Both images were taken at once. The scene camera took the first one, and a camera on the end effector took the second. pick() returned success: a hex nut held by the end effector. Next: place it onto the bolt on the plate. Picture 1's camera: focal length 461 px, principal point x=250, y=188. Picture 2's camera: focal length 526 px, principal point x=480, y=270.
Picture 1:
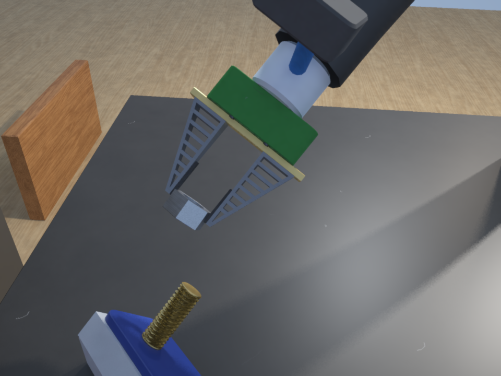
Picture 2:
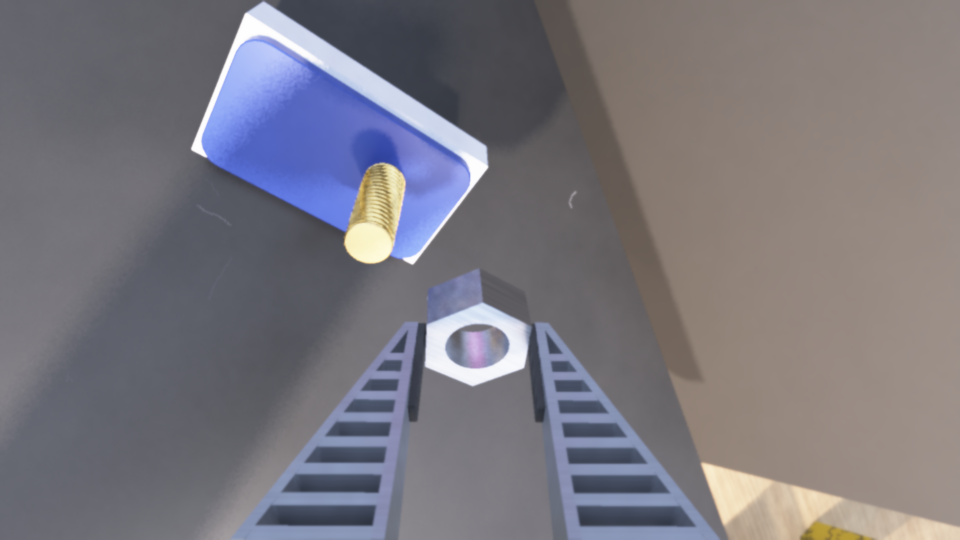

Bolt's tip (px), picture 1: x=192, y=289
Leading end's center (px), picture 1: x=181, y=218
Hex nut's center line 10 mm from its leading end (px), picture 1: x=188, y=208
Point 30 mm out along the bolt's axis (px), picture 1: x=215, y=259
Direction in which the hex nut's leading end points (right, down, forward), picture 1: [-0.58, 0.81, -0.02]
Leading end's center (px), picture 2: x=474, y=310
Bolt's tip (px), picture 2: x=368, y=244
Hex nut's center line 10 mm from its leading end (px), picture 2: x=476, y=331
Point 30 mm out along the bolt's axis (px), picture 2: x=356, y=293
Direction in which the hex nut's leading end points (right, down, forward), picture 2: [-0.06, -0.61, 0.79]
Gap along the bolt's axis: 38 mm
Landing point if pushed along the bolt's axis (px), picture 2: x=473, y=246
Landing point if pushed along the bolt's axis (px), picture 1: x=151, y=256

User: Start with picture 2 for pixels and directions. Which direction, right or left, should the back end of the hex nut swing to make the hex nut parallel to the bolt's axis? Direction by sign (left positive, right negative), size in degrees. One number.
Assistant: 2

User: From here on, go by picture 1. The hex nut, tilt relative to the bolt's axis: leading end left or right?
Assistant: Right

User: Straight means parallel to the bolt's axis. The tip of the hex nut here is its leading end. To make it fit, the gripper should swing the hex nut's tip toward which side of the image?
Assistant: Left
